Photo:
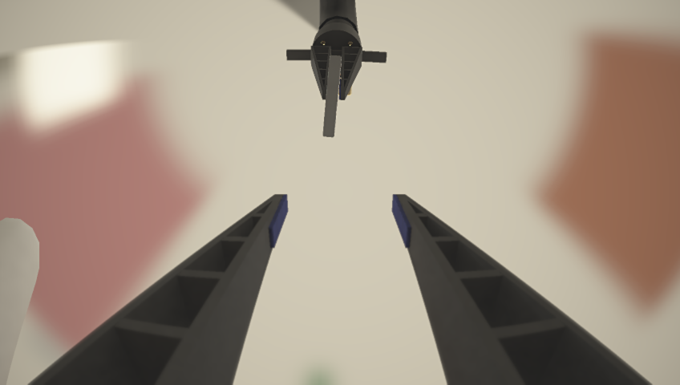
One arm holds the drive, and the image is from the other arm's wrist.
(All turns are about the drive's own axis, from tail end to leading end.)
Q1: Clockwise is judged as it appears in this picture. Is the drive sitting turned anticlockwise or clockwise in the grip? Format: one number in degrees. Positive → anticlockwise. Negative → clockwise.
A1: -4
